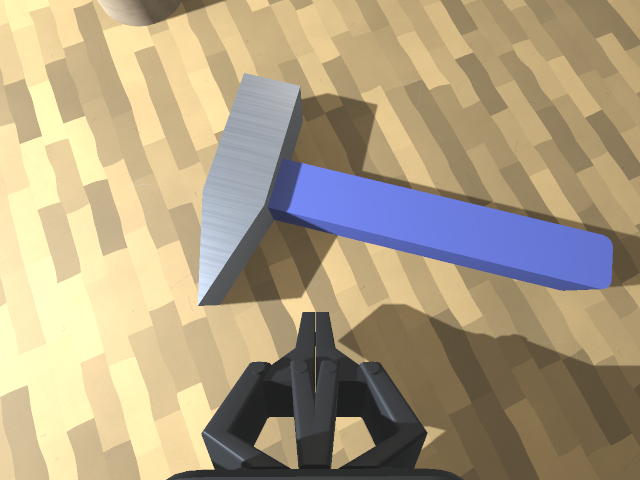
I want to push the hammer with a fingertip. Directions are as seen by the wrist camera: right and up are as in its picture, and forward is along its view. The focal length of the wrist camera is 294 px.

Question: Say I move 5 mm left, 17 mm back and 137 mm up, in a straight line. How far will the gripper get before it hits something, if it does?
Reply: All the way

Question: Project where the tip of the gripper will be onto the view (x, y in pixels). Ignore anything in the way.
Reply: [302, 5]

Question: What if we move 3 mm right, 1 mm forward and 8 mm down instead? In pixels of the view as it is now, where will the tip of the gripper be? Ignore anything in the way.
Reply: [322, 346]

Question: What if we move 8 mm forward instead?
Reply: [315, 324]

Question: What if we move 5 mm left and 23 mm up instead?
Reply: [304, 281]

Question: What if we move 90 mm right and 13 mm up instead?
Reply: [510, 302]

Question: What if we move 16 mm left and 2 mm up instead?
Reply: [280, 324]
